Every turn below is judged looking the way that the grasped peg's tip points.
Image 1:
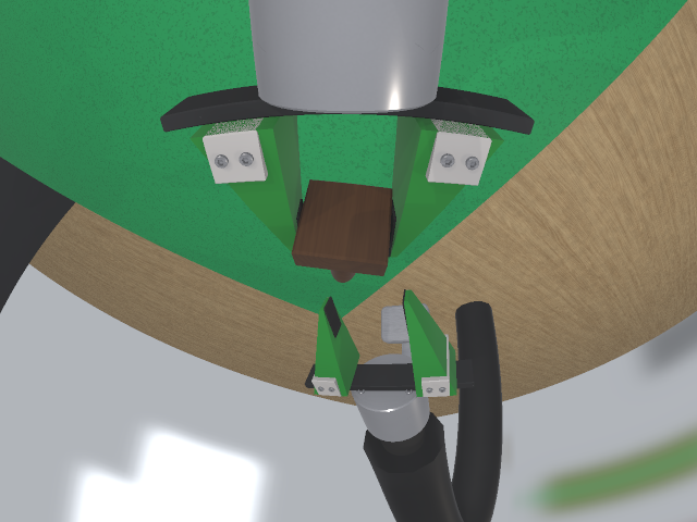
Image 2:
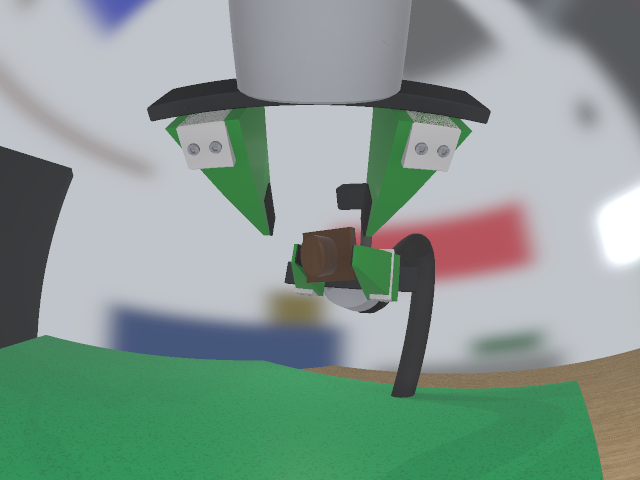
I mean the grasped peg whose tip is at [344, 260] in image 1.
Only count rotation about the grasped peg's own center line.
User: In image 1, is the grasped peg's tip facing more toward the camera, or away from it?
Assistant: away
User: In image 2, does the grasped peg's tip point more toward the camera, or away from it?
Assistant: toward
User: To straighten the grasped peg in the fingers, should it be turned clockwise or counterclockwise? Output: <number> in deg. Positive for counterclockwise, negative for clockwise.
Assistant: +7
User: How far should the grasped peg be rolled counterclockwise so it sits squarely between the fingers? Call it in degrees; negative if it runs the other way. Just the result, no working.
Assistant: +7
